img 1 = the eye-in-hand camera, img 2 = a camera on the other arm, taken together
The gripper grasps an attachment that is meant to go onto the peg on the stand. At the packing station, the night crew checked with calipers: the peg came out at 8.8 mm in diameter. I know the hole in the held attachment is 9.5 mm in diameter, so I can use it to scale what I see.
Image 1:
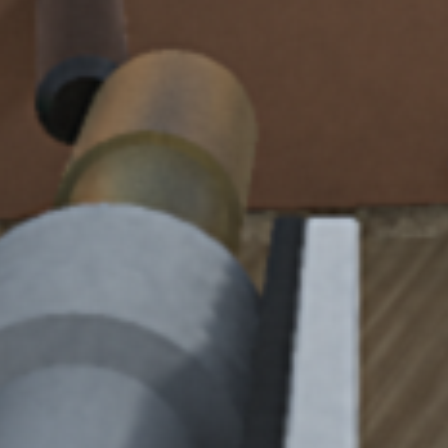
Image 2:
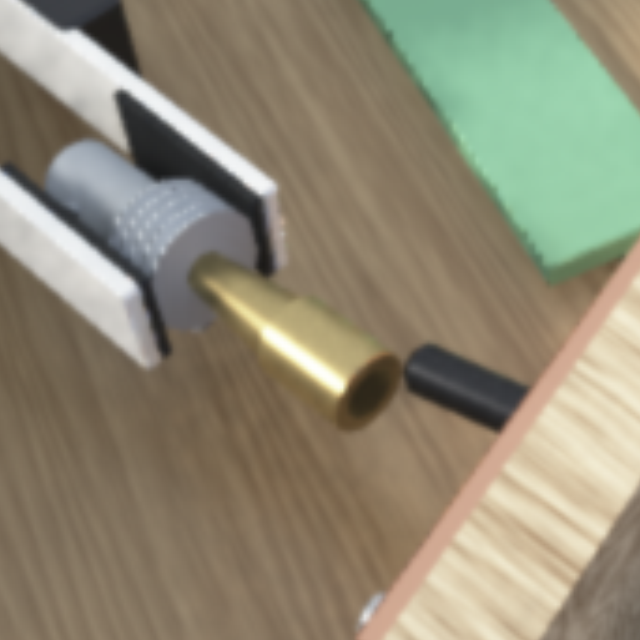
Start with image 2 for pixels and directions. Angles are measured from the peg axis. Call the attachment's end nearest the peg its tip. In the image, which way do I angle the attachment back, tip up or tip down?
Tip up
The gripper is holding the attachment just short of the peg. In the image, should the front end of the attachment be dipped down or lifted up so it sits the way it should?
up
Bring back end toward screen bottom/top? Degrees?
Toward screen bottom, 10°
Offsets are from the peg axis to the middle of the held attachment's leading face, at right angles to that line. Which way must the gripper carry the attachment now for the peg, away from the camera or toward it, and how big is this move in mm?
Away from the camera, 2.9 mm.
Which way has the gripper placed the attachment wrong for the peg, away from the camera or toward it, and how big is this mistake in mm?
Toward the camera, 2.9 mm.
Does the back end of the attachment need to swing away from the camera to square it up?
No
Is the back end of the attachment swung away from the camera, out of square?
Yes
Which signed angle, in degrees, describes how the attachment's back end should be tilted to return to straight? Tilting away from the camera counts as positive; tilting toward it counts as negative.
-3°
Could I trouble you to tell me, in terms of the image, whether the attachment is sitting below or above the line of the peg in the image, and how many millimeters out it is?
Below, 7.2 mm
